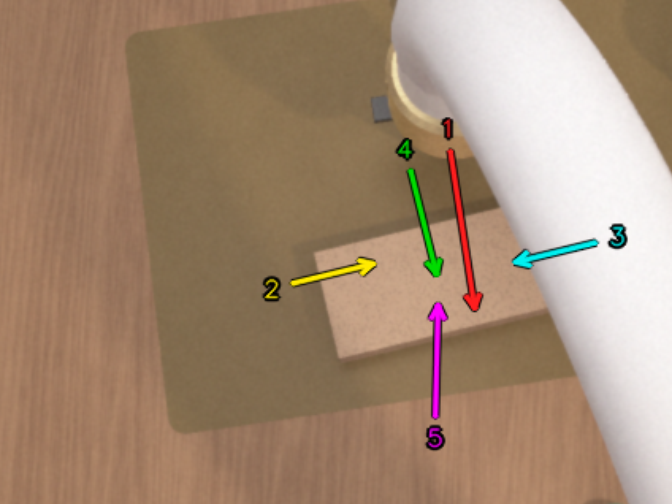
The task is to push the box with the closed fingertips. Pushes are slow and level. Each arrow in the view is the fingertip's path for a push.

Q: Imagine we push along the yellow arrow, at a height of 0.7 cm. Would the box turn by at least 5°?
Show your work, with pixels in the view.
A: The push goes from (292, 283) to (373, 263).
In the view, it goes mostly right.
The center of mass is at (435, 282).
The push's line passes above the center of mass.
Pushing right, above the center of mass, turns it clockwise.
Answer: Yes.
